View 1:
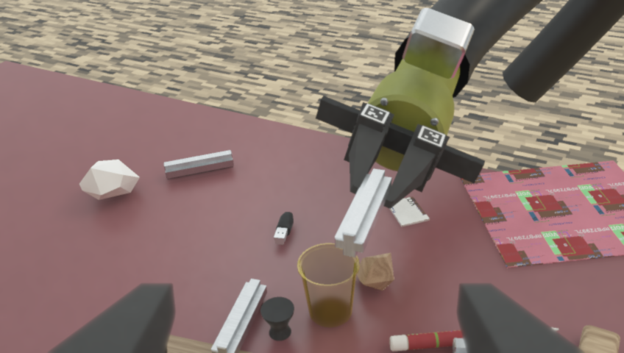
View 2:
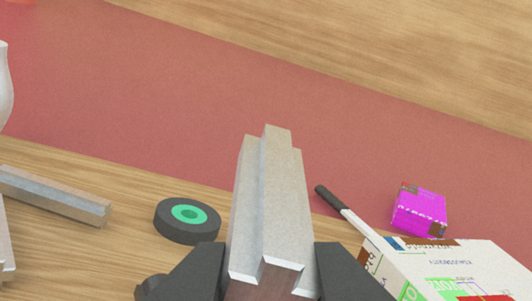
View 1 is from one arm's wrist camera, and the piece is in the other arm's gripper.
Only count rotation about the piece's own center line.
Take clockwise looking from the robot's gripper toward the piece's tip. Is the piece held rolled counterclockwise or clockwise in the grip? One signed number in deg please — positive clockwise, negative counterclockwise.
+17

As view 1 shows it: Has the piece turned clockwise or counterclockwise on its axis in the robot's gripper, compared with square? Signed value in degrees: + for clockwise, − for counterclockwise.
-17
